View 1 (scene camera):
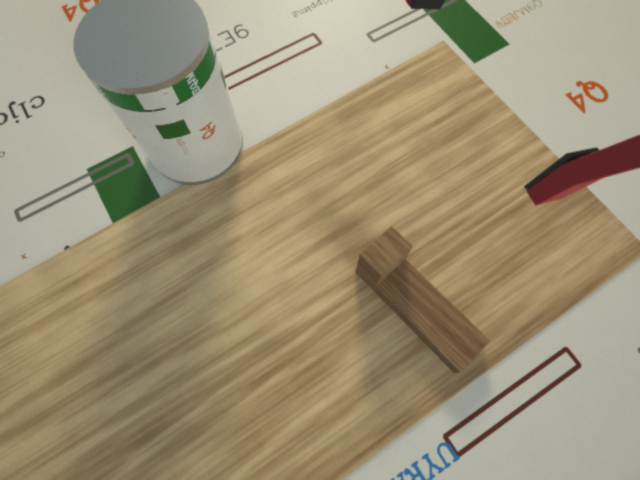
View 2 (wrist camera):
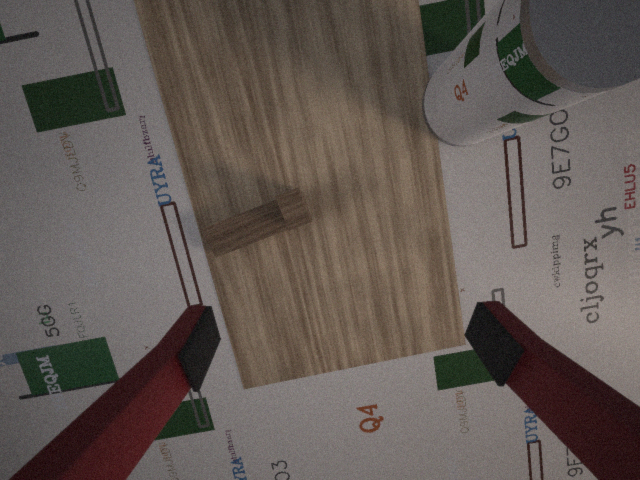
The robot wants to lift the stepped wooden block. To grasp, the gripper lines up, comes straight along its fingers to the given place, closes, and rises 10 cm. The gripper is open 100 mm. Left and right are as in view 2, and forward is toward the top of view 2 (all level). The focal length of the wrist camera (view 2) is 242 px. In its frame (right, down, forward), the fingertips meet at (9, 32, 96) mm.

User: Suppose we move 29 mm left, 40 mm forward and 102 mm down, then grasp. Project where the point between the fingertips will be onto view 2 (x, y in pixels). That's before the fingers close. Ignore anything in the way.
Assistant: (294, 212)

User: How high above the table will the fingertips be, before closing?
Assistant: 36 mm

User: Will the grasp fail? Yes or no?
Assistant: No

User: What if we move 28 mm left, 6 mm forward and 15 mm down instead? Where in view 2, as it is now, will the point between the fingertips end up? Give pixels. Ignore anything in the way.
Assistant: (278, 293)

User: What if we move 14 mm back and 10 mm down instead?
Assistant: (342, 339)

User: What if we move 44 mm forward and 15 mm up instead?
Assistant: (351, 210)

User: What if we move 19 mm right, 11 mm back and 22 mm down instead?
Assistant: (376, 321)

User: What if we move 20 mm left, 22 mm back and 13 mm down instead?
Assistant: (297, 352)

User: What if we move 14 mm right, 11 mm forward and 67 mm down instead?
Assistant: (353, 258)

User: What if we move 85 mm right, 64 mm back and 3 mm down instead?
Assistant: (529, 450)

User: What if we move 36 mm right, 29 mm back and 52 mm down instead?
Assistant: (391, 325)
